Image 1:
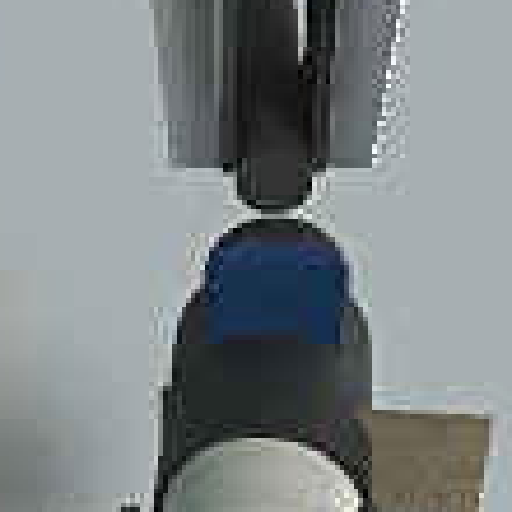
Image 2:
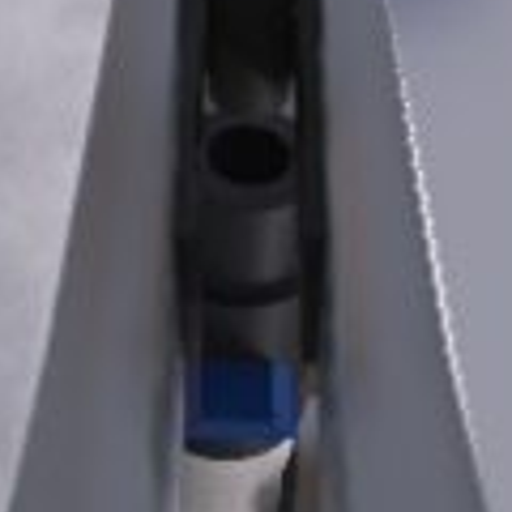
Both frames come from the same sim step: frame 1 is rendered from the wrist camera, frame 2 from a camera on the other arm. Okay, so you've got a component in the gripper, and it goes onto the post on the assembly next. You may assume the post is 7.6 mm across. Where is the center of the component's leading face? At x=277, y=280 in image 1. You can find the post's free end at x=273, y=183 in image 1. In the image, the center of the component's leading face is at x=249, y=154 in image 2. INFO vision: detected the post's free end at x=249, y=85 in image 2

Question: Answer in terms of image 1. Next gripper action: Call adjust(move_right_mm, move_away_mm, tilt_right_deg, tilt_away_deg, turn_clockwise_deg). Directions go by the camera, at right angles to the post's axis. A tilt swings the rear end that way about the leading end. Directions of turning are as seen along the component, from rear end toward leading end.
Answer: adjust(0.2, -2.0, 4, 8, 0)
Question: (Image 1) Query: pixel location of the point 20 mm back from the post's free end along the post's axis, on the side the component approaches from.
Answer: x=282, y=316
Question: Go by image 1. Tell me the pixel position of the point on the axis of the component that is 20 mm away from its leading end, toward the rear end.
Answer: x=269, y=403
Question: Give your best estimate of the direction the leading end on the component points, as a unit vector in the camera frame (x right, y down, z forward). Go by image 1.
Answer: [0.02, -0.68, 0.73]
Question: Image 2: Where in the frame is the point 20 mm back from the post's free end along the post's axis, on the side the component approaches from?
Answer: x=249, y=219
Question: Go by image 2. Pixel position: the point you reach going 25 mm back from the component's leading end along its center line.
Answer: x=230, y=326
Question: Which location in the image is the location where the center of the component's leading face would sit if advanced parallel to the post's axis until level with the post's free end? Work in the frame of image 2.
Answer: x=248, y=68
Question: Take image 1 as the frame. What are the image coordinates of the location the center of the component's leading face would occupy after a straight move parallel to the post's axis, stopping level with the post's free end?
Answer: x=272, y=200
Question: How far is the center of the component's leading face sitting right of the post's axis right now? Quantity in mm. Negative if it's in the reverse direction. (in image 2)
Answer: -0.1
